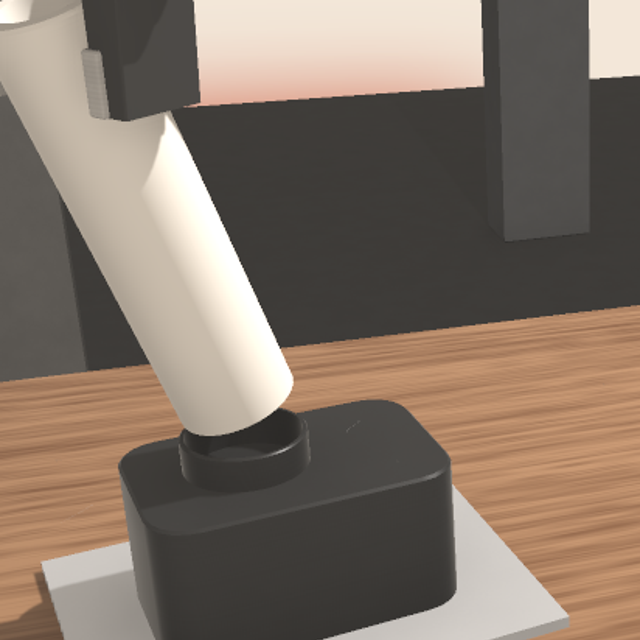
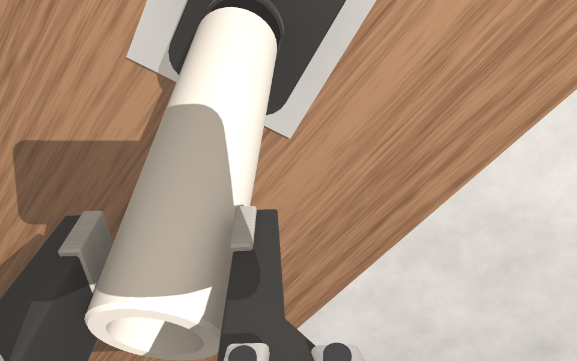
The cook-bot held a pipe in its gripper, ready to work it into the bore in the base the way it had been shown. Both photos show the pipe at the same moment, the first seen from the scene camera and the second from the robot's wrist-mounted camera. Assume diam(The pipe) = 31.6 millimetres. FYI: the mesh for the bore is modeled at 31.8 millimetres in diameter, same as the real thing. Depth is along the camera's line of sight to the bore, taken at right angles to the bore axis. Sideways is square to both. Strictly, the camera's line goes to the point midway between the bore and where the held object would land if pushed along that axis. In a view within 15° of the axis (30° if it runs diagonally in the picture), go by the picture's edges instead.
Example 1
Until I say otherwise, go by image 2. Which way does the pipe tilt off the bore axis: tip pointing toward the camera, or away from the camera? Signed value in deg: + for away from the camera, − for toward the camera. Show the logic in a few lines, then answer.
Tip at (236, 45)
50 mm back along its center line: (211, 135)
If it were straight, that would be at (220, 93)
The difference has a component of 46.0 px away from the camera
At about 2.96 px/mm, that's 46.0 / 2.96 = 15.5 mm
Its back end leans asin(15.5 / 50) = 18° that way, so its tip points toward the camera
Final answer: -18
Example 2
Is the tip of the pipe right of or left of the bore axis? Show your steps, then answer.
Tip at (236, 45), bore at (241, 38)
Gap along the axis ≈ 9.9 mm
Pushed straight in, it lands at (239, 38)
Its miss has a component of 2.5 px left
Scale that way ≈ 2.51 px/mm
Offset = 2.5 / 2.51 = 1.0 mm
Final answer: left
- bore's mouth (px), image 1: (243, 431)
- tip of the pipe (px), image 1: (237, 398)
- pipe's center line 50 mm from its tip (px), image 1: (160, 243)
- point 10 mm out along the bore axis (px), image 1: (239, 398)
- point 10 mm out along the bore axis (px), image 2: (239, 45)
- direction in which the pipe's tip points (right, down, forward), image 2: [0.08, -0.76, 0.64]
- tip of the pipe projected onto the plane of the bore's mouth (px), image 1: (240, 430)
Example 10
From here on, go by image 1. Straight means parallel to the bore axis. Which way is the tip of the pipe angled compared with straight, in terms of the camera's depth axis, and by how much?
Away from the camera, 8°
